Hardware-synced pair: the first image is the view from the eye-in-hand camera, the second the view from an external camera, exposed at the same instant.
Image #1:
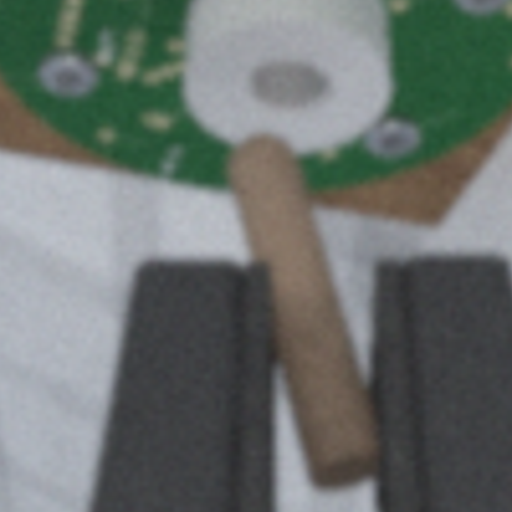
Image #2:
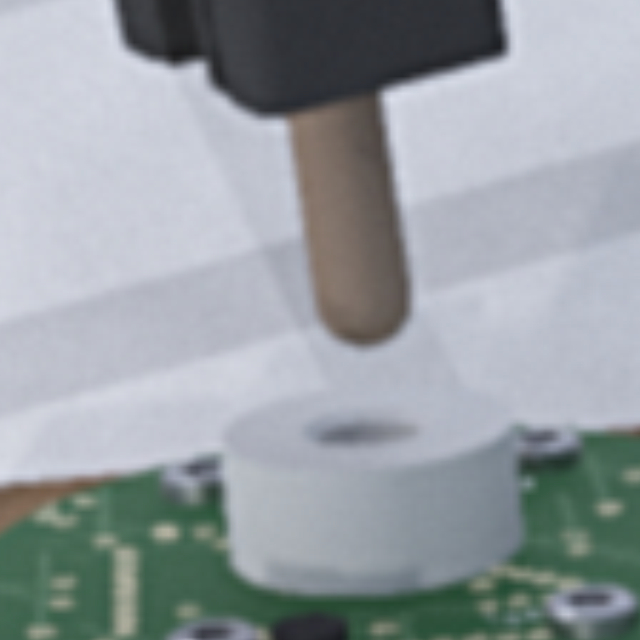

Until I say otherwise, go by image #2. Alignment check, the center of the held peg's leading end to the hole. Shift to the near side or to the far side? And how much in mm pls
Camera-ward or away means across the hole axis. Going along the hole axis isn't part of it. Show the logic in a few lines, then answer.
Image #2: tip at (371, 346), hole at (367, 426)
Image #1: tip at (255, 141), hole at (287, 90)
Let g be the gap along the axis, d the offset away from image #2's camera, and s the offset to the right in image #2
s ≈ 0.7 mm
In image #2 it looks 5.1 mm out along the axis: 0.96 g + 0.29 d = 5.1
In image #1 it looks -2.9 mm across the axis (right is positive): 0.94 d - 0.33 s = -2.9
Solving: g = 6.2 mm, d = -2.8 mm
Answer: 2.8 mm to the far side
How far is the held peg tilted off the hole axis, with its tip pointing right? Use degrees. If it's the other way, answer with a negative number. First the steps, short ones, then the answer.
Tip at (371, 346)
10 mm back along its center line: (347, 192)
If it were straight, that would be at (358, 195)
The difference has a component of 11.0 px left
At about 15.86 px/mm, that's 11.0 / 15.86 = 0.7 mm
Its rear end leans asin(0.7 / 10) = 4° that way, so its tip points right
Answer: 4
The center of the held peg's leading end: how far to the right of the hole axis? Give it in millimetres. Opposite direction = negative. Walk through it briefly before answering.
Tip at (371, 346), hole at (367, 426)
Gap along the axis ≈ 6.1 mm
Pushed straight in, it lands at (378, 438)
Its miss has a component of 10.4 px right
Scale that way ≈ 15.6 px/mm
Offset = 10.4 / 15.6 = 0.7 mm
Answer: 0.7
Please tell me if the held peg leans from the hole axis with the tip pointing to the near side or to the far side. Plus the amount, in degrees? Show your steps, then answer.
If it were straight, the held peg would be seen about 74° from end-on
It's seen about 87° from end-on
Its rear end leans 87 - 74 = 13° to the far side, so its tip points to the near side
Answer: 13° to the near side
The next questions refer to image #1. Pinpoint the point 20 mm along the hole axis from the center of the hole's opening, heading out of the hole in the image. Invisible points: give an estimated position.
(288, 276)
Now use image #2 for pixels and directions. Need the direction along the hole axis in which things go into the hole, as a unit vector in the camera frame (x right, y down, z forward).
[0.08, 0.96, 0.27]
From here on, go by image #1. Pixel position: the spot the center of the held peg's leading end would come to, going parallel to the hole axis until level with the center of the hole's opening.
(256, 88)
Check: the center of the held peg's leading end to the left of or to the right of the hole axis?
left
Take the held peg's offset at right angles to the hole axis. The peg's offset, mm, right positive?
-2.9 mm
